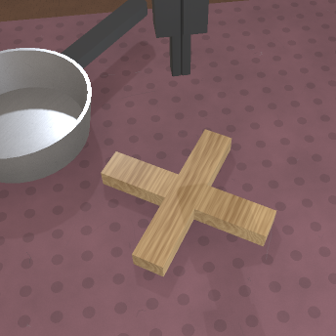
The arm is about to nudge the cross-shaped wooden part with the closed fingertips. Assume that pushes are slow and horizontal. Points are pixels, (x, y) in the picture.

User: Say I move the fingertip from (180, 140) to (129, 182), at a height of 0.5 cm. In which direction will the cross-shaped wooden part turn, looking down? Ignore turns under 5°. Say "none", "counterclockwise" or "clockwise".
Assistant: counterclockwise
